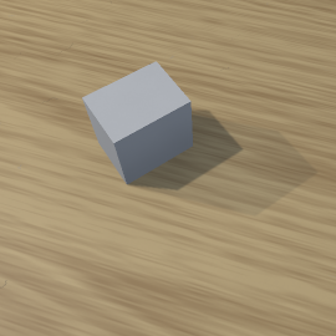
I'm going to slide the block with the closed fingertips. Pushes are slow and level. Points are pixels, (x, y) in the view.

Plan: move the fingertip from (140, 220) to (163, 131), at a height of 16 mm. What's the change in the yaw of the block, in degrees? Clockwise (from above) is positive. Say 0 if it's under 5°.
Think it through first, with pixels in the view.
In the view, it goes mostly up.
The center of mass is at (141, 123).
The push's line passes right of the center of mass.
Pushing up, right of the center of mass, turns it counterclockwise.
Answer: -31
